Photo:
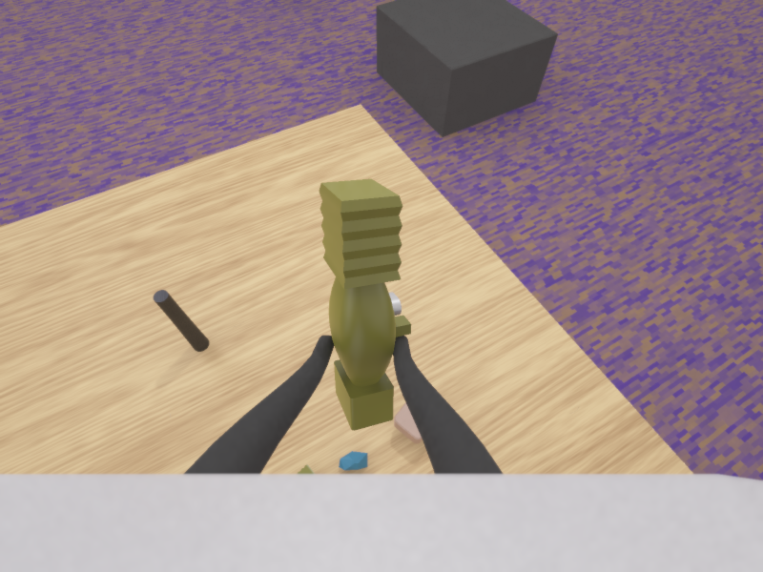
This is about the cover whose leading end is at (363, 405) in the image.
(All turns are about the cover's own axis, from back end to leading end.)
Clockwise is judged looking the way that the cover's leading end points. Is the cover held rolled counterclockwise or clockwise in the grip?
Counterclockwise

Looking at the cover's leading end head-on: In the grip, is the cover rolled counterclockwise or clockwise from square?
Clockwise
